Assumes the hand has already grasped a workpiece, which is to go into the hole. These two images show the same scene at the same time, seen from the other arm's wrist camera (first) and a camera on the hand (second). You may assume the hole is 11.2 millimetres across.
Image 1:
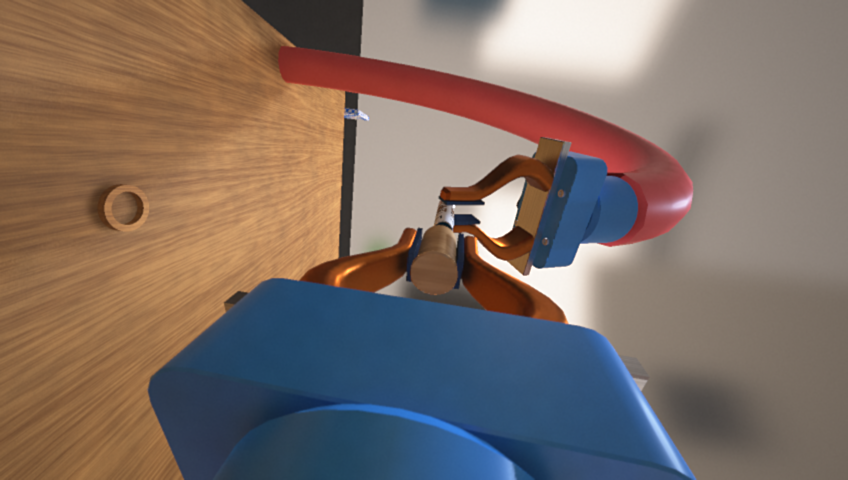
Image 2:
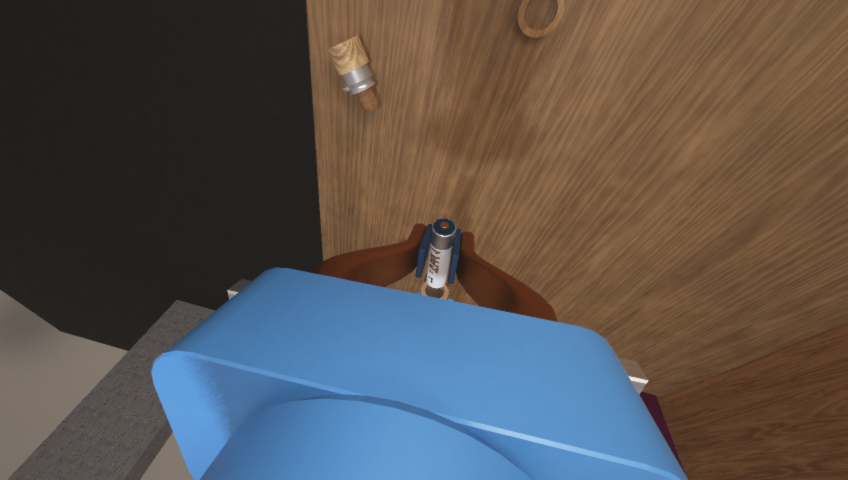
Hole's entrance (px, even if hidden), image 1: [439, 240]
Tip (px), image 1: [442, 230]
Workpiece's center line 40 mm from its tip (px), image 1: [446, 206]
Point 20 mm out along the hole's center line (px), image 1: [441, 225]
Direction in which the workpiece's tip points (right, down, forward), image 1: [-0.14, 0.40, -0.91]
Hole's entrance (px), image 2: [434, 290]
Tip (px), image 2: [436, 280]
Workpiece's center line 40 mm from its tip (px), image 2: [443, 232]
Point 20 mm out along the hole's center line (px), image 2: [437, 271]
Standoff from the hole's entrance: 13.4 mm
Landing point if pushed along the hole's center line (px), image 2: [434, 292]
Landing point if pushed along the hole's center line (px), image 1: [441, 240]
